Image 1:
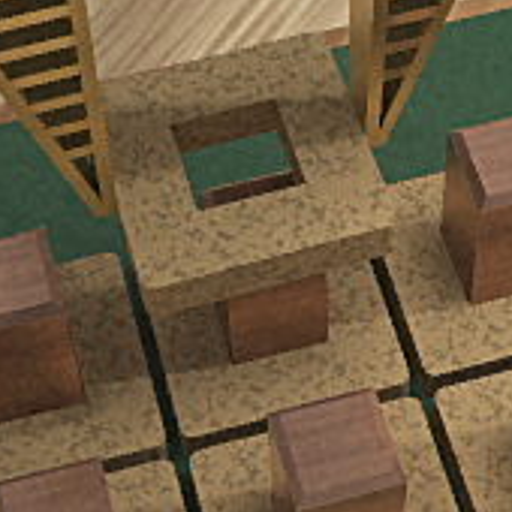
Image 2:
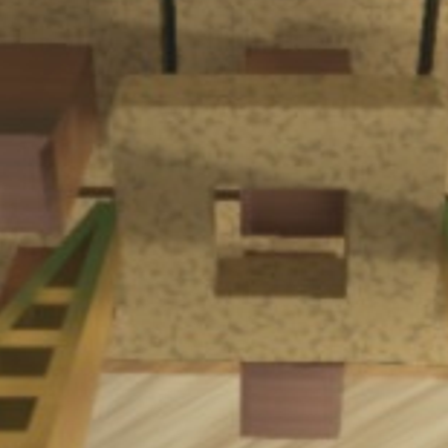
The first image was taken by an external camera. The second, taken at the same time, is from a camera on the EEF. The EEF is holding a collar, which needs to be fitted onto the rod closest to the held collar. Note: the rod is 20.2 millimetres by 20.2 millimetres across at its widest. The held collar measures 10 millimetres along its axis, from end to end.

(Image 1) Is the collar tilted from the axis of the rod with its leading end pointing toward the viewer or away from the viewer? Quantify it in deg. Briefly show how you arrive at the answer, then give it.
If it were straight, the collar would be seen about 35° from end-on
It's seen about 35° from end-on
Its rear end leans 35 - 35 = 0°
Answer: 0 deg

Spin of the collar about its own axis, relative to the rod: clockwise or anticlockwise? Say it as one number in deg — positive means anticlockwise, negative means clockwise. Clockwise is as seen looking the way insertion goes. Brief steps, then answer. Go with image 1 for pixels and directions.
Across its leading end, its midline runs from (117, 216) to (359, 153)
Matched to the rod, that would run from (117, 213) to (360, 155)
So it's rolled about 1° anticlockwise
Answer: 1

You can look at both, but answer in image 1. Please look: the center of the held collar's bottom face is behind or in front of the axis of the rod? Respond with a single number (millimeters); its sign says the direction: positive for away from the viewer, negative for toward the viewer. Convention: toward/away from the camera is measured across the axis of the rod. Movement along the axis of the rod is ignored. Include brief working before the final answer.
Image 1: leading end at (239, 184), rod at (262, 214)
Image 2: leading end at (280, 206), rod at (299, 197)
Let g be the gap along the axis, d the offset away from image 1's camera, and s the offset to the right in image 1
s ≈ -3.9 mm
In image 1 it looks 5.9 mm out along the axis: 0.56 g + 0.83 d + 0.01 s = 5.9
In image 2 it looks 1.2 mm out along the axis: 0.58 g - 0.79 d + 0.21 s = 1.2
Solving: g = 6.9 mm, d = 2.5 mm
Answer: 2.5

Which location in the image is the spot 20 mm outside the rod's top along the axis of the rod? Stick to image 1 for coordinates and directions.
(258, 153)

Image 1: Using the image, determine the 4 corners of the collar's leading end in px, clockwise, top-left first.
(88, 119), (322, 60), (399, 252), (148, 320)

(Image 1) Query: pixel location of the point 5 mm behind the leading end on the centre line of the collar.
(238, 169)

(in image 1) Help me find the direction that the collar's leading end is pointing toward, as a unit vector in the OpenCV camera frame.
[0.02, 0.58, 0.82]

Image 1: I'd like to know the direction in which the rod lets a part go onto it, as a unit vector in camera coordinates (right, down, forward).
[0.02, 0.58, 0.82]

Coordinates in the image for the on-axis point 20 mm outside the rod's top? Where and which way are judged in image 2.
(302, 275)

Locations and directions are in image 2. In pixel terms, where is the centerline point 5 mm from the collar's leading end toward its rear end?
(280, 225)

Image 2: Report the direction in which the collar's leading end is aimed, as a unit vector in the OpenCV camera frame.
[0.01, -0.48, 0.88]

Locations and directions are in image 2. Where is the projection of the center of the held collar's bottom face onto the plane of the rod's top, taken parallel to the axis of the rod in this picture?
(280, 181)

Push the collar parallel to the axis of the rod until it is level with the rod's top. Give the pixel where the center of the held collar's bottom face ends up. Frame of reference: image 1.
(241, 204)
